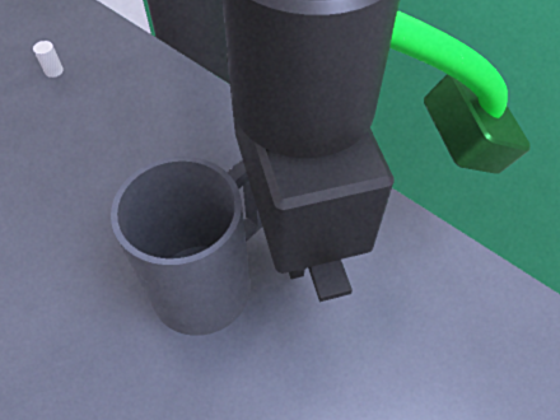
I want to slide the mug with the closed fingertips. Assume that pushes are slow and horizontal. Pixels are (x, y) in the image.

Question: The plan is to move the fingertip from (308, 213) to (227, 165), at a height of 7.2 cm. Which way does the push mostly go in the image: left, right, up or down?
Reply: left

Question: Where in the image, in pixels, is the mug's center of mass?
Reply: (199, 250)

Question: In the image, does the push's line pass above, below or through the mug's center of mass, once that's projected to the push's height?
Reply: Above it

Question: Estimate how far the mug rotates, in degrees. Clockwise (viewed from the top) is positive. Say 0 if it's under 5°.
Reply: -33
